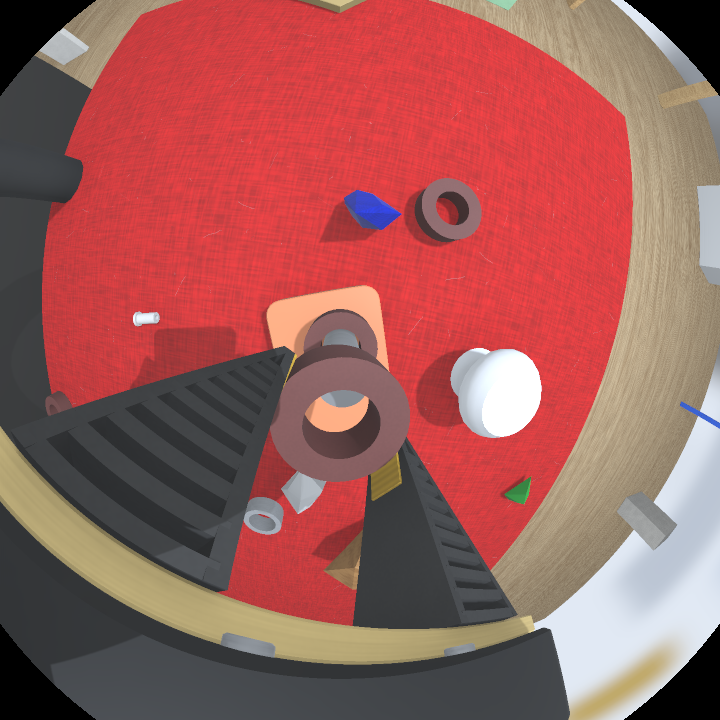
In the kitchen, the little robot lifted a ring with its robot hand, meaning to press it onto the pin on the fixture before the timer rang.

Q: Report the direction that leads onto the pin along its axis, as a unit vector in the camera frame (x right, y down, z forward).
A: [-0.08, -0.29, 0.95]
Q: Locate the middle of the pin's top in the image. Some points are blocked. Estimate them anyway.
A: [342, 383]
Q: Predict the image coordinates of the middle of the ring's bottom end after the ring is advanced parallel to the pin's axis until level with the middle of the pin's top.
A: [335, 390]
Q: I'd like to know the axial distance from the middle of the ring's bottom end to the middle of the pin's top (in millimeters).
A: 10.1 mm
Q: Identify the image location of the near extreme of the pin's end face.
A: [342, 358]
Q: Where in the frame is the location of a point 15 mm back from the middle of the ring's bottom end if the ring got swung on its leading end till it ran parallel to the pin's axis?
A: [335, 427]
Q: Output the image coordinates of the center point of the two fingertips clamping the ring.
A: [336, 402]
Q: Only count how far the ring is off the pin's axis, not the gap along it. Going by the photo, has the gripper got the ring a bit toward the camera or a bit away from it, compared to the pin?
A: A bit away from the camera, 2.6 mm.
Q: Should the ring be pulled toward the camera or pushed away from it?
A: pulled
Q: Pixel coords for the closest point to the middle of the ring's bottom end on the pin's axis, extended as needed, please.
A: [343, 395]
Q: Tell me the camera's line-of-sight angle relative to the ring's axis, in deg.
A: 25 degrees
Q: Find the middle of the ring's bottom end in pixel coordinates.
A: [335, 403]
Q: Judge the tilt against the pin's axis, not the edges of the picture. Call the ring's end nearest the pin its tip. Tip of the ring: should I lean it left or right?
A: Right.
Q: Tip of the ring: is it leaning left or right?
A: Left.
